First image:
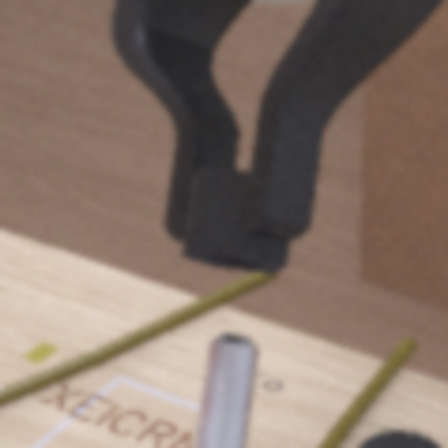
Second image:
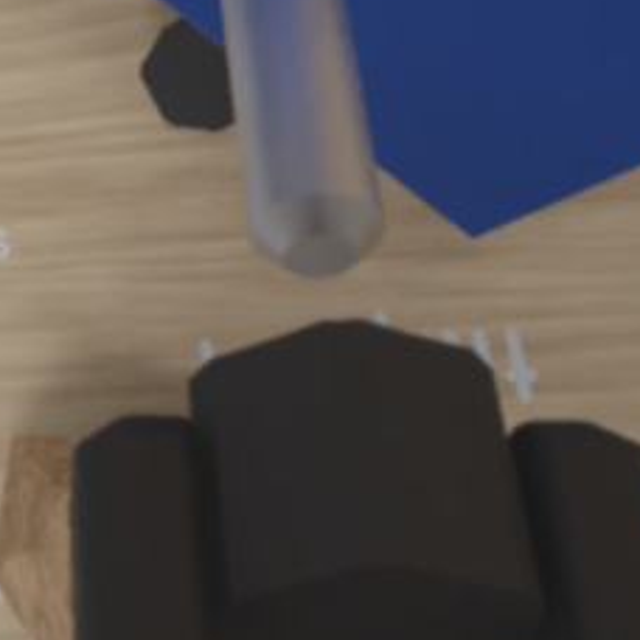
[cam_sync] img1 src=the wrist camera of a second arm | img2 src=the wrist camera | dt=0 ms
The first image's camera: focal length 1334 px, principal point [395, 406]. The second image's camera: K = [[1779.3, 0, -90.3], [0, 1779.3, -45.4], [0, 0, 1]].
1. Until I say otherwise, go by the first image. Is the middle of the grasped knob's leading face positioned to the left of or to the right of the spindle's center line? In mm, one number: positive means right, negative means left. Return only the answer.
-1.9

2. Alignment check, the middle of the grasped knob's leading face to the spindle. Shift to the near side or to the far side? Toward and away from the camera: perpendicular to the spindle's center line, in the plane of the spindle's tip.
Far side

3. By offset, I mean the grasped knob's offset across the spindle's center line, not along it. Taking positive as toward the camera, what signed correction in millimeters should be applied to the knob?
-2.6 mm
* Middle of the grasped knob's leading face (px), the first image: [233, 262]
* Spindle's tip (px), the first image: [235, 335]
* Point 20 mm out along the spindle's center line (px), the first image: [252, 216]
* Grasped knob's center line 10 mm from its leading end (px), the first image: [242, 202]
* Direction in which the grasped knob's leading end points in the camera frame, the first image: [-0.13, 0.99, -0.07]
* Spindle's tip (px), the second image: [321, 257]
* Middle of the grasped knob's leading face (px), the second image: [335, 400]
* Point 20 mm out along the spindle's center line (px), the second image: [368, 571]
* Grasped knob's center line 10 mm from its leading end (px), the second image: [360, 573]
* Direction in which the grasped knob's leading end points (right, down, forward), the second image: [0.03, -0.73, 0.68]
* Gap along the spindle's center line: 11.5 mm
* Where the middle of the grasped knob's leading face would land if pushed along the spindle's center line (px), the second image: [309, 228]
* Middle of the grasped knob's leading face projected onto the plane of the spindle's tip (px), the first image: [224, 331]
